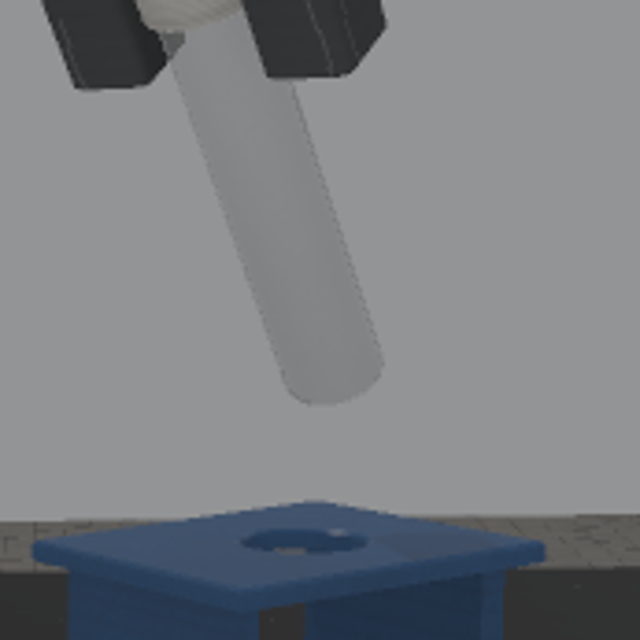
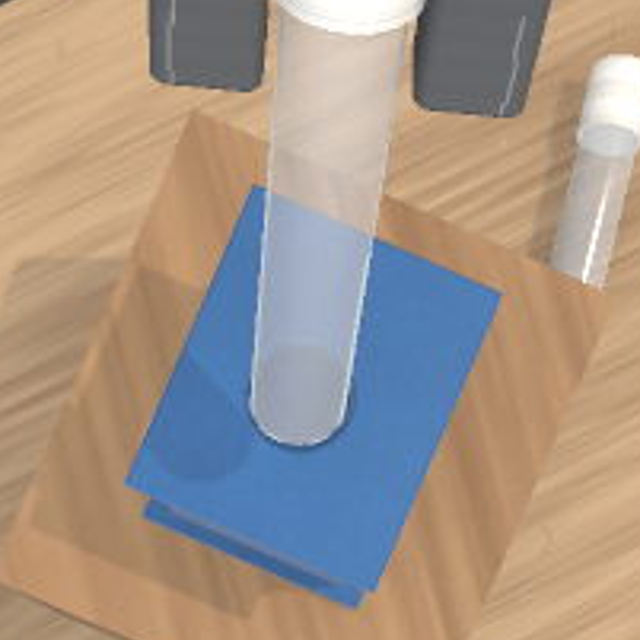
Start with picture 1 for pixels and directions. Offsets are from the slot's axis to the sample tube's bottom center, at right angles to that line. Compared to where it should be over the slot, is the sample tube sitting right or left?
right
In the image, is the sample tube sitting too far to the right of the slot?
Yes
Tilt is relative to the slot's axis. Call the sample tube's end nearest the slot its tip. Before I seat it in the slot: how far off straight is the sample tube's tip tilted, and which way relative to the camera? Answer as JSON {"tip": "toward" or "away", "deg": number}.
{"tip": "away", "deg": 28.2}
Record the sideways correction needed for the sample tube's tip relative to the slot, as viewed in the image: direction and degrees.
Left, 15.4°
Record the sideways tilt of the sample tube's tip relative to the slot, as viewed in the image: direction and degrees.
Right, 15.4°
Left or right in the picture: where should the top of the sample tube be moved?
Right
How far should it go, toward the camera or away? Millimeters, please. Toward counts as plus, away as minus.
+5 mm
